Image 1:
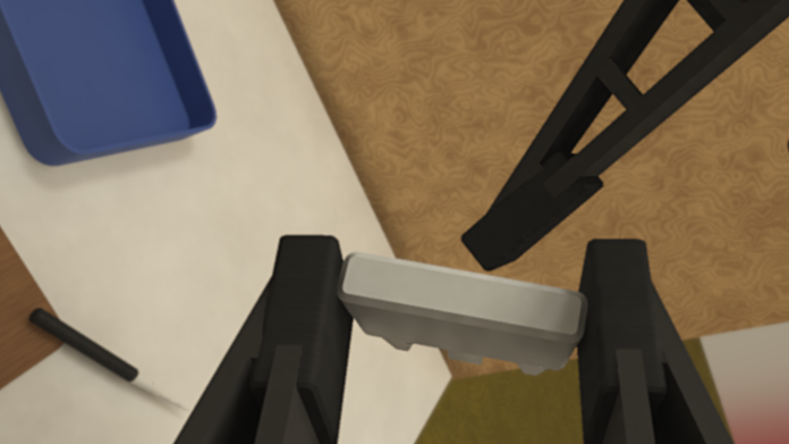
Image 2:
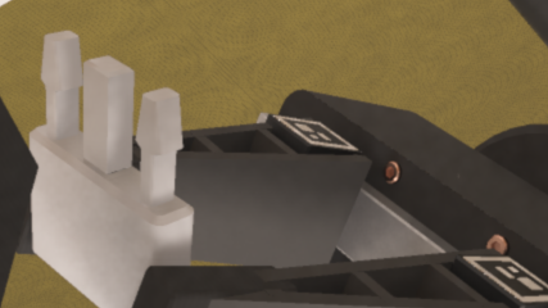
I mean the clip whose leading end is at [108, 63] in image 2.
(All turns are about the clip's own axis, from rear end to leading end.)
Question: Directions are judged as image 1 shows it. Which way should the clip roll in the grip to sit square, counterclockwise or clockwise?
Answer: counterclockwise

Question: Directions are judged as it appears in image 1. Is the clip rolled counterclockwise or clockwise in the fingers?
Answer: clockwise

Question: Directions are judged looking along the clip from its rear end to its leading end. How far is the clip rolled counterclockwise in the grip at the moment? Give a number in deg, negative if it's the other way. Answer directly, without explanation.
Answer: -10

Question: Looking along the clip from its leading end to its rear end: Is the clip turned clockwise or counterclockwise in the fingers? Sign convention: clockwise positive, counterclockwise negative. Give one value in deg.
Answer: -10
